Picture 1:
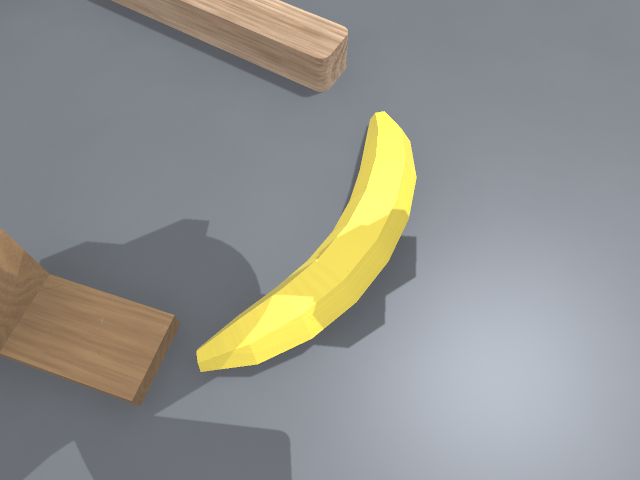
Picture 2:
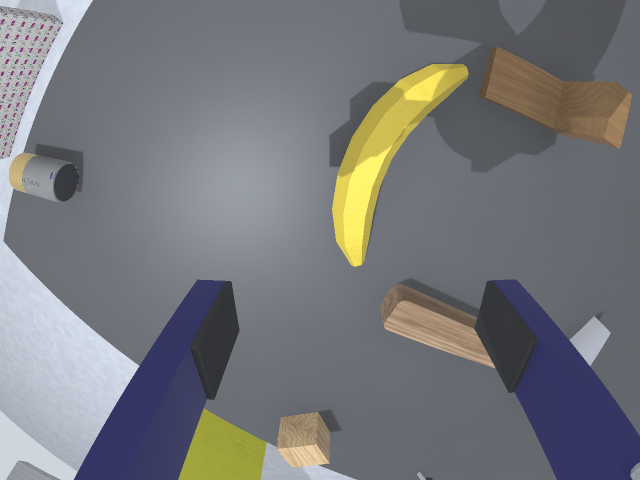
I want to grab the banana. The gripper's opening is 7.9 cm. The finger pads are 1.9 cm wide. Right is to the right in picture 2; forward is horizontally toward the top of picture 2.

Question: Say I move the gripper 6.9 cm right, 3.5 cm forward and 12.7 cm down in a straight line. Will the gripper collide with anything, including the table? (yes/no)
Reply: yes
